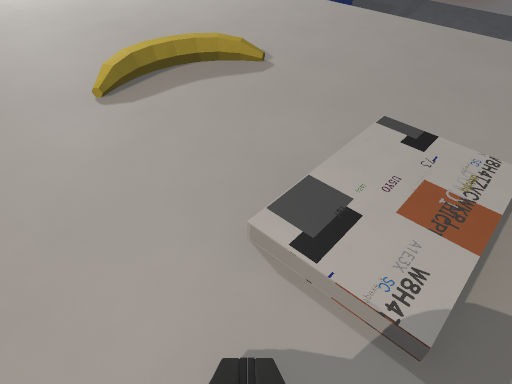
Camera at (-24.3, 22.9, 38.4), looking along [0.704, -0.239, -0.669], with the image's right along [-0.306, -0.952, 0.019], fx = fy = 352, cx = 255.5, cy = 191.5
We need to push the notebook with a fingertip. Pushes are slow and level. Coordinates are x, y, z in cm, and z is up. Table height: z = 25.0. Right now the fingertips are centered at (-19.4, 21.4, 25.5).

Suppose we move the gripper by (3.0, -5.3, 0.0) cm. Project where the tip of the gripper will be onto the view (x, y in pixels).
(340, 264)

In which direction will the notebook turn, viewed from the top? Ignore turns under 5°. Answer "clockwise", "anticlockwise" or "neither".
neither
